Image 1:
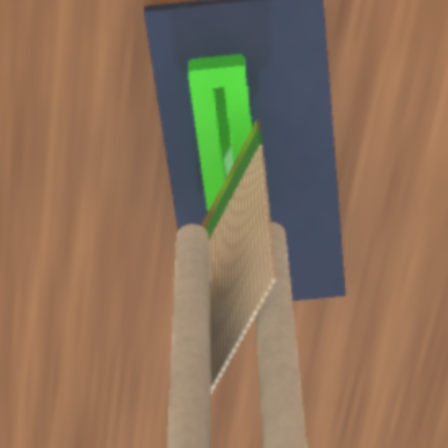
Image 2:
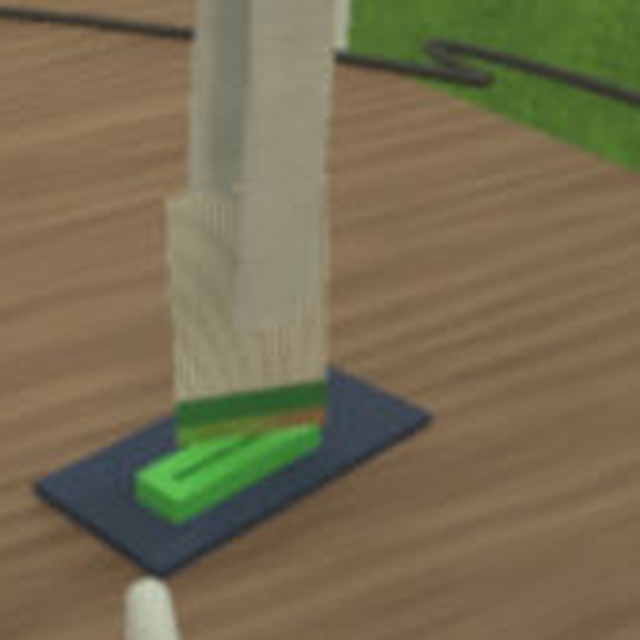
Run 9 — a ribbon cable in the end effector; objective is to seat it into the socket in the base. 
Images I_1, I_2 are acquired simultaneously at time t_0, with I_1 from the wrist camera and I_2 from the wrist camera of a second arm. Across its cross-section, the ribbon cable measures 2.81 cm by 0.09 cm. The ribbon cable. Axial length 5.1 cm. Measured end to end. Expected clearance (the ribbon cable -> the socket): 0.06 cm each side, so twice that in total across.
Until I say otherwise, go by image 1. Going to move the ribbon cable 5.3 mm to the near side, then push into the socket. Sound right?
Not yet. Tilt the ribbon cable's tail end 3 deg to the far side, pivoting on its leading end. Roll it 31 deg counterclockwise, as seen from its tail end. Then make that move, and guide it straight in.

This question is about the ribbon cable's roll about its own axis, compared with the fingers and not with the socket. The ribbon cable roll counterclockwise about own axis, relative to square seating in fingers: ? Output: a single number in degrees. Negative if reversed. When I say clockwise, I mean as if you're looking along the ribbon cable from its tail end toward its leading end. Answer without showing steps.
-26
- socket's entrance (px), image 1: (226, 152)
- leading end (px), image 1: (228, 176)
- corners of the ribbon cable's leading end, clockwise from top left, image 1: (255, 120), (259, 122), (203, 230), (199, 228)
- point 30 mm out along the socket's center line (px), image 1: (228, 244)
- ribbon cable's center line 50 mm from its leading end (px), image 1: (236, 341)
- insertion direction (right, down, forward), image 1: [-0.01, -0.42, 0.91]
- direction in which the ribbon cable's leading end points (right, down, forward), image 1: [-0.02, -0.37, 0.93]
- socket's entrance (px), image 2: (231, 447)
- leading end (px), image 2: (251, 433)
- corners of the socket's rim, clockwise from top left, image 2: (170, 475), (280, 417), (289, 421), (178, 480)
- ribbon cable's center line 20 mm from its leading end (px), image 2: (249, 343)
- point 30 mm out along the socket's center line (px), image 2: (234, 307)
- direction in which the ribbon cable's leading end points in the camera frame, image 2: [0.11, 0.87, 0.48]
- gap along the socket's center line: 0.8 mm
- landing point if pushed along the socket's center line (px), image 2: (251, 437)
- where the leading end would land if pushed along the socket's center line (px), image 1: (228, 174)
